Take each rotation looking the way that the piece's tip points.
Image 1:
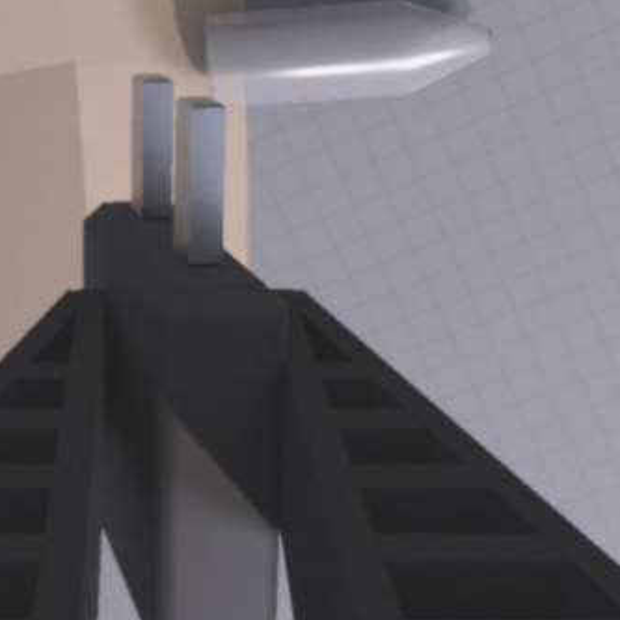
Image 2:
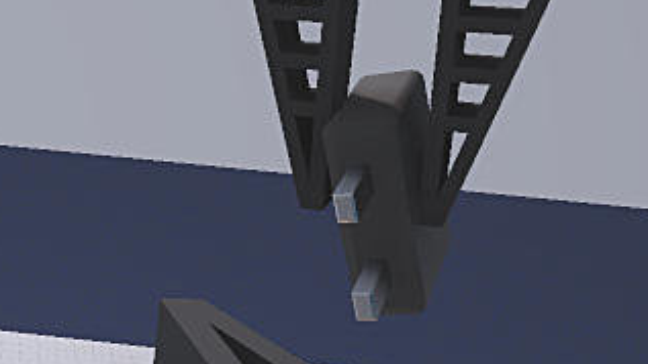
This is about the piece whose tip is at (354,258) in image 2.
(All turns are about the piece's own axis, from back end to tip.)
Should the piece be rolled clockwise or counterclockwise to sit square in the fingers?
Counterclockwise
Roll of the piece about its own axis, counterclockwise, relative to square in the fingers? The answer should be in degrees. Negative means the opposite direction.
-14
